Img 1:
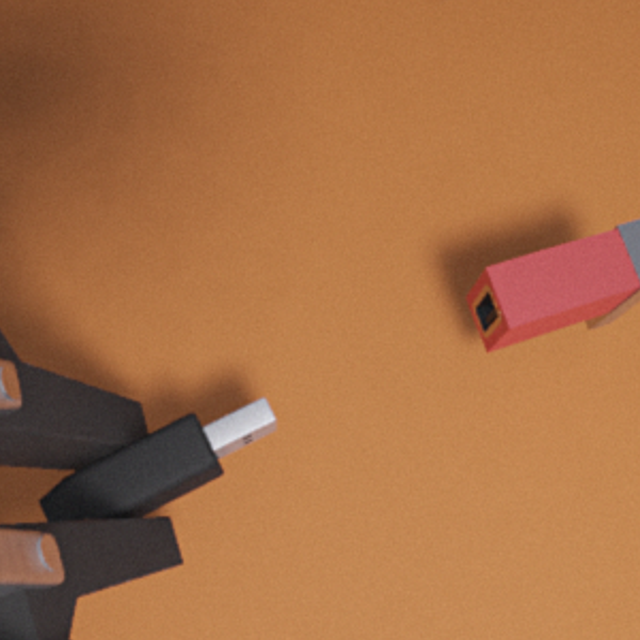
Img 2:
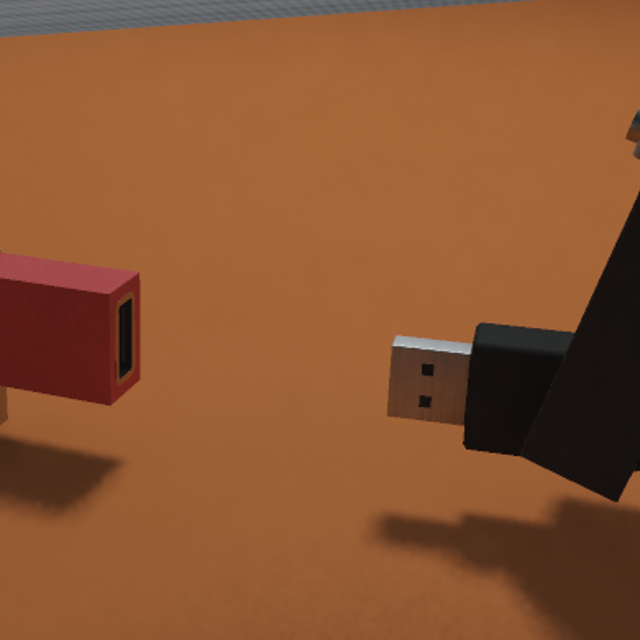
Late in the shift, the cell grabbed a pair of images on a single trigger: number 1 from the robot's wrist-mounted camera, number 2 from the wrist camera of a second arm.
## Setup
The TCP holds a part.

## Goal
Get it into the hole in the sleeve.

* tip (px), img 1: (271, 413)
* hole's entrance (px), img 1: (486, 312)
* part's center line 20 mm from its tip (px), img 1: (170, 464)
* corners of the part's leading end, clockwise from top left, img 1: (265, 396), (276, 419), (277, 430), (266, 408)
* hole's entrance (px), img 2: (125, 338)
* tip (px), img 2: (390, 375)
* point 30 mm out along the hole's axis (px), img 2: (301, 366)
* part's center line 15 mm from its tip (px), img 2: (489, 387)
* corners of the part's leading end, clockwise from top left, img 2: (395, 334), (390, 405), (386, 416), (391, 345)
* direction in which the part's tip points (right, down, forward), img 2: [-0.96, -0.10, 0.26]
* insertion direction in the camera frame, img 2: [-0.92, -0.14, 0.36]
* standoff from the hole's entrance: 0.0431 m
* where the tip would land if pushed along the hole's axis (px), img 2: (136, 334)
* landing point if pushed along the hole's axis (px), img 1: (494, 336)
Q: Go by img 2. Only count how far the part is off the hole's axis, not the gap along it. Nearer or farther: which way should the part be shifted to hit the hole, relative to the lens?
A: Nearer
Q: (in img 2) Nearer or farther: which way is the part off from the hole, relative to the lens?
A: Farther
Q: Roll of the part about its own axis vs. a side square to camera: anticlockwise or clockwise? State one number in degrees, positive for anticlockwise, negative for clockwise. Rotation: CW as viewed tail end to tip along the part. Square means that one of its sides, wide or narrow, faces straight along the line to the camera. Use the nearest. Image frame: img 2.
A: 23
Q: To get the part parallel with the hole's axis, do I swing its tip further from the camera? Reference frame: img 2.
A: yes
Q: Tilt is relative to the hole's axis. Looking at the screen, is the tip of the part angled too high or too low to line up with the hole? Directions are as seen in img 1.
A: Too high
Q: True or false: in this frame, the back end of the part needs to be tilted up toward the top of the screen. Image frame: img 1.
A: True
